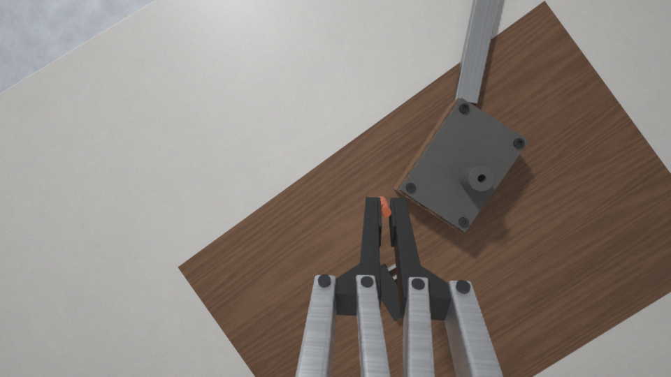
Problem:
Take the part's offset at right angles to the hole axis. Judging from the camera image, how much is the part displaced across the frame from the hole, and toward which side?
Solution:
65.1 mm toward the left

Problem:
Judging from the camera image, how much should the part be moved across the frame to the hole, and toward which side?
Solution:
65.1 mm toward the right

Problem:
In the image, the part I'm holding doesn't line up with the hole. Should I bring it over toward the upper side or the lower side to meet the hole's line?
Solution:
upper

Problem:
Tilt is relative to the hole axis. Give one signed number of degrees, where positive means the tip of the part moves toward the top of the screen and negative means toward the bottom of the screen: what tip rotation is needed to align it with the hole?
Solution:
-4

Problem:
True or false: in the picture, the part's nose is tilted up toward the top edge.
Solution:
True
